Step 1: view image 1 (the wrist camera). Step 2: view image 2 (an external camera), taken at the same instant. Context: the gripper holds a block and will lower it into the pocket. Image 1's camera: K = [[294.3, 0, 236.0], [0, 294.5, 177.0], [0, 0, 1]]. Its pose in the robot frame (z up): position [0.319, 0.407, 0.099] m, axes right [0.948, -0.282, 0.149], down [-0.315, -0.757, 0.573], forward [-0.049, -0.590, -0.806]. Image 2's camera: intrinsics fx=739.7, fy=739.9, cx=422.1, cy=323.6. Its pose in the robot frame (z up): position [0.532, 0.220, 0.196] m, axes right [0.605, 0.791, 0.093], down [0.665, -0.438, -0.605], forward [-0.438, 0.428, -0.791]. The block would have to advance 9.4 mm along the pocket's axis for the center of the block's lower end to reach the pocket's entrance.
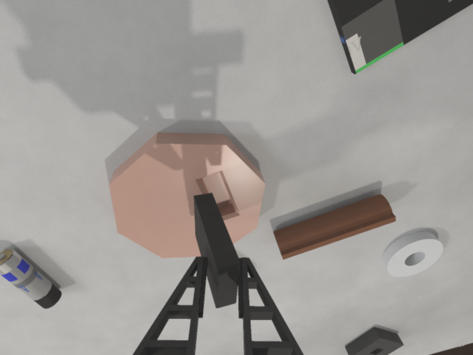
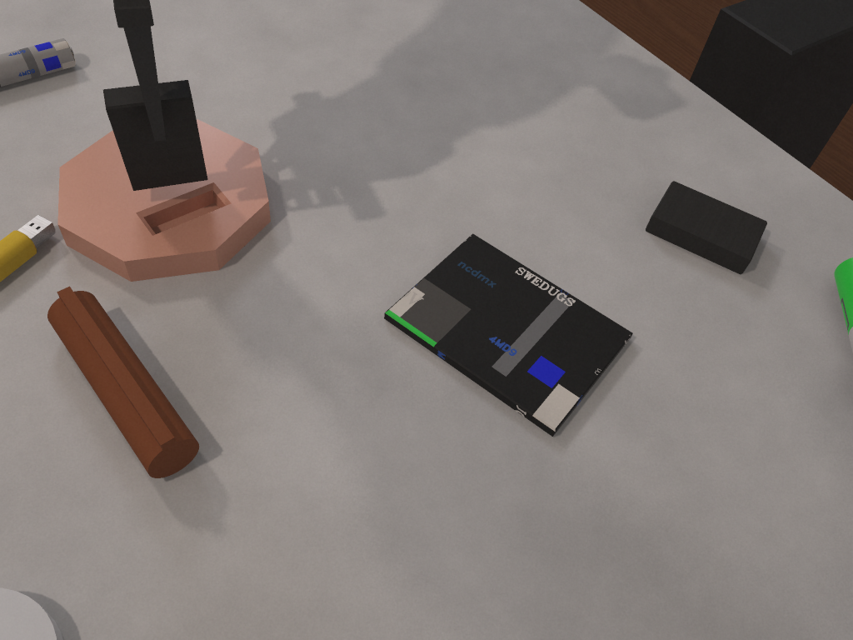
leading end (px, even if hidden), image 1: [203, 214]
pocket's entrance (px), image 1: [218, 198]
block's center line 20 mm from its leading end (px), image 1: [211, 240]
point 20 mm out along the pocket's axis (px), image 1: [222, 221]
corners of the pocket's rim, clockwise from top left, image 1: [199, 180], [219, 174], [236, 213], [218, 219]
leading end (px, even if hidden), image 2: [169, 177]
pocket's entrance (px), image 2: [184, 208]
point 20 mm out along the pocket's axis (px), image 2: [176, 172]
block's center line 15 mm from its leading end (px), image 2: [163, 153]
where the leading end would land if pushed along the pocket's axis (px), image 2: [173, 193]
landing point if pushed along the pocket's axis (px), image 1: [202, 203]
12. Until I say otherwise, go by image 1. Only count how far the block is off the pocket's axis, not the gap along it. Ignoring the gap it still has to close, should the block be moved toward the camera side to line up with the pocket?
Yes
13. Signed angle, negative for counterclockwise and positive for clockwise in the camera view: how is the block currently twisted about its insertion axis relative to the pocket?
19.4°
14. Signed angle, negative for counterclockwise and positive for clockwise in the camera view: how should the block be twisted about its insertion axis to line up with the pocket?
-19.4°
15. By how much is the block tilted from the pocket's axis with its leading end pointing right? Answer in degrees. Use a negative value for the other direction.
-9.5
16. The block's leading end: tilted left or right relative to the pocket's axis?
left
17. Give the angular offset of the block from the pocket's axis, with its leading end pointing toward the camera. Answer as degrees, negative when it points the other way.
1.6
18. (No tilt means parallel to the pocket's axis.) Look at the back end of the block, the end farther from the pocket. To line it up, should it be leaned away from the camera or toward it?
Toward it
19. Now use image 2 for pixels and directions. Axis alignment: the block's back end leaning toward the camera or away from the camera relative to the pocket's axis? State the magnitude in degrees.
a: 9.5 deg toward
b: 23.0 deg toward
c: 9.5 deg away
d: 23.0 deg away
a
